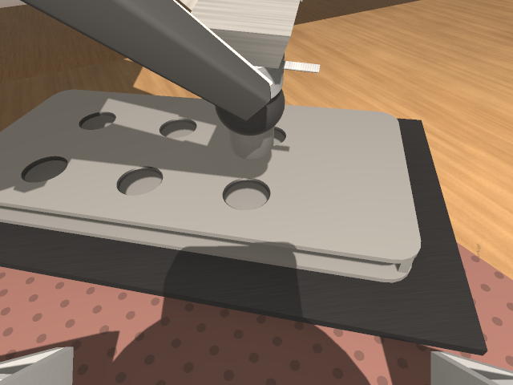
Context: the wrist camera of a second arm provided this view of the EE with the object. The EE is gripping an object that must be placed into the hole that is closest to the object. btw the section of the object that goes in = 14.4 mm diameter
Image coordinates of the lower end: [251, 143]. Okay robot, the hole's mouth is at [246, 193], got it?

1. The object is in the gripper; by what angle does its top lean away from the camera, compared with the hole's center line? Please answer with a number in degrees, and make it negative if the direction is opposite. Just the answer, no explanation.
-14
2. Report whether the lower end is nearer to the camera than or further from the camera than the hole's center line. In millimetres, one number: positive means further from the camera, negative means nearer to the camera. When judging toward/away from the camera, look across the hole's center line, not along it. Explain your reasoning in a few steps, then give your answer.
Lower end at [251, 143], hole at [246, 193]
Gap along the axis ≈ 19.8 mm
Pushed straight in, it lands at [253, 189]
Its miss has a component of 3.6 px further from the camera
Scale that way ≈ 1.82 px/mm
Offset = 3.6 / 1.82 = 2.0 mm
Answer: 2.0
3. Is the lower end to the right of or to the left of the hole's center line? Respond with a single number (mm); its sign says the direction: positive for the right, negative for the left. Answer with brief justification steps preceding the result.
Lower end at [251, 143], hole at [246, 193]
Gap along the axis ≈ 19.8 mm
Pushed straight in, it lands at [253, 189]
Its miss has a component of 7.6 px to the right
Scale that way ≈ 2.73 px/mm
Offset = 7.6 / 2.73 = 2.8 mm
Answer: 2.8
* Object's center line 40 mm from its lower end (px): [246, 26]
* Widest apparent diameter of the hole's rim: 45 px
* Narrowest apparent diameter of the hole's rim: 30 px
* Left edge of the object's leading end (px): [231, 145]
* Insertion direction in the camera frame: [0.03, 0.74, 0.67]
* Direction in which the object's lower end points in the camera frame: [0.02, 0.56, 0.83]
